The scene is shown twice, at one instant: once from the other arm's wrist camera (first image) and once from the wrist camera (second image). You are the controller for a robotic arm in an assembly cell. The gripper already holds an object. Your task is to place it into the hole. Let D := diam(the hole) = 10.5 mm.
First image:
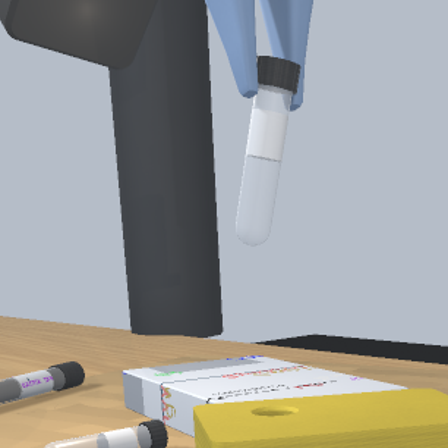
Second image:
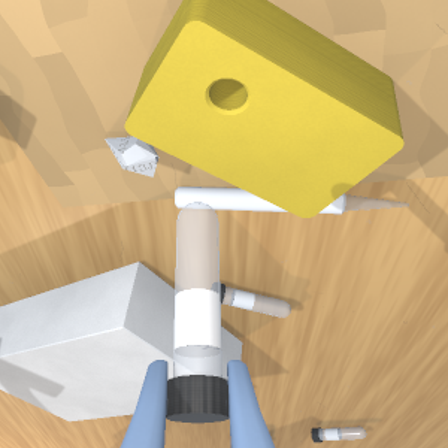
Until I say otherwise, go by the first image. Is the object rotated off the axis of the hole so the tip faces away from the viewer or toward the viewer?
away

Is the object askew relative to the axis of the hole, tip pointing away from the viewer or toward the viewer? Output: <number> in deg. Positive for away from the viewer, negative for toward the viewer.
1.9

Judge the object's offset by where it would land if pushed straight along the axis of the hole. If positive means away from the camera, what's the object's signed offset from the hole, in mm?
+1.2 mm

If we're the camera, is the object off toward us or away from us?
away from us

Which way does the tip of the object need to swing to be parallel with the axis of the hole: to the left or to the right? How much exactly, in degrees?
11.5° right

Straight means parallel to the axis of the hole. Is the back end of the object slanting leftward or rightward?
It slants rightward.

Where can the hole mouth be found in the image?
(274, 410)

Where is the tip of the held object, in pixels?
(250, 245)

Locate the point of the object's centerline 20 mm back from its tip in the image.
(263, 160)

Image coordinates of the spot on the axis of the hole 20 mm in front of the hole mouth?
(271, 333)

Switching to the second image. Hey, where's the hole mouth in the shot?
(227, 97)

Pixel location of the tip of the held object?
(197, 205)

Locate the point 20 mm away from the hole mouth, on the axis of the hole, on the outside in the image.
(219, 148)

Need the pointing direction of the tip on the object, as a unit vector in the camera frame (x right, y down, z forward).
[0.00, -0.85, 0.52]

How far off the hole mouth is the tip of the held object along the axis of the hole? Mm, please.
41.6 mm

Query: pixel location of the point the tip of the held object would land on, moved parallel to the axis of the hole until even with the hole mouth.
(218, 85)

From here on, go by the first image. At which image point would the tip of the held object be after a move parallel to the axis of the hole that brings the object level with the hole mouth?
(258, 410)

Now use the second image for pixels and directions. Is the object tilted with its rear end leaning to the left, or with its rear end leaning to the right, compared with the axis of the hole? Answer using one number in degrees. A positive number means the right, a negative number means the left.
8.4
